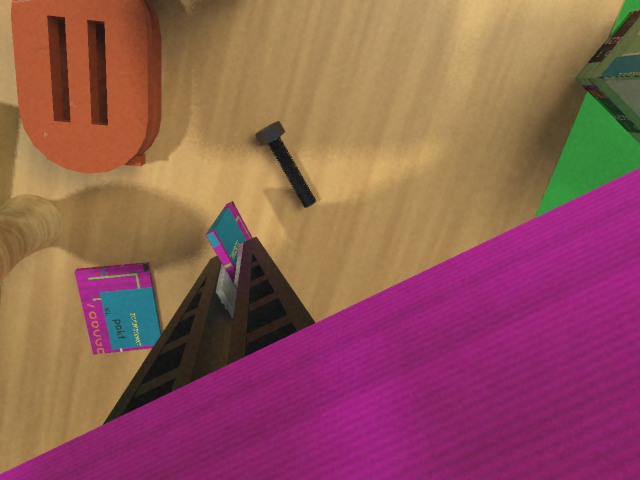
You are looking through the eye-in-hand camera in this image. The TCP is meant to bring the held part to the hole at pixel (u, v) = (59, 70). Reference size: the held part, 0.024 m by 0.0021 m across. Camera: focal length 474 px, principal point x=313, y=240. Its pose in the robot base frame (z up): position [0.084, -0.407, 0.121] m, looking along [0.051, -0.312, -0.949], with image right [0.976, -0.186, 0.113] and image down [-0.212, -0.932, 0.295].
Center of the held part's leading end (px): x=249, y=238
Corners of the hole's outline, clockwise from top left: x=47, y=15, x=64, y=17, x=70, y=122, x=53, y=121
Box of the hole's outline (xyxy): [47, 15, 70, 122]
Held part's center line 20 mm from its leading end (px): x=240, y=260
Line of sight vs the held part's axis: 18°
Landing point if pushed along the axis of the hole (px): x=249, y=234
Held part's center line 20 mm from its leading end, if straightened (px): x=247, y=260

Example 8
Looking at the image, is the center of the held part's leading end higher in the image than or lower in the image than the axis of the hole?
Lower

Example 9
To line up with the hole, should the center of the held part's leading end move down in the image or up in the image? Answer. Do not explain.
Up

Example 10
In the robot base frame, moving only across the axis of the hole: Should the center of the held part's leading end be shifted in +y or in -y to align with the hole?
+y

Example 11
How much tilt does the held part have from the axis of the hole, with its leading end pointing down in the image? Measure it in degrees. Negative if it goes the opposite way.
0

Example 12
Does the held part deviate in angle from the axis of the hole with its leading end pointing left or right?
Right

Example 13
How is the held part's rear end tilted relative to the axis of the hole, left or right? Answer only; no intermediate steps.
Left

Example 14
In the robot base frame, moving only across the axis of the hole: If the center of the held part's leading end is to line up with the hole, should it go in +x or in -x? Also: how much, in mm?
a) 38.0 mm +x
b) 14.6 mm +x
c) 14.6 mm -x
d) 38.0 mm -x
d

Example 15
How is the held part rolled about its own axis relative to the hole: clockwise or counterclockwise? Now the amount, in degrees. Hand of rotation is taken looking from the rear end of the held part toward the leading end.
Counterclockwise, 31°

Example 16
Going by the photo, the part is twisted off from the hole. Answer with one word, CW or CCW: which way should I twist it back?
CW

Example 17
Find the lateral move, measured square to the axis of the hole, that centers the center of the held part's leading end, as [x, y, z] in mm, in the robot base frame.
[-38.0, 54.7, 0.0]

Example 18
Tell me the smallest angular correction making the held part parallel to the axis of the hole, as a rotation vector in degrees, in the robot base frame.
[1, 5, 0]

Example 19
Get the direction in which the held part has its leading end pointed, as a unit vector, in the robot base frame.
[0.08, -0.02, -1.00]
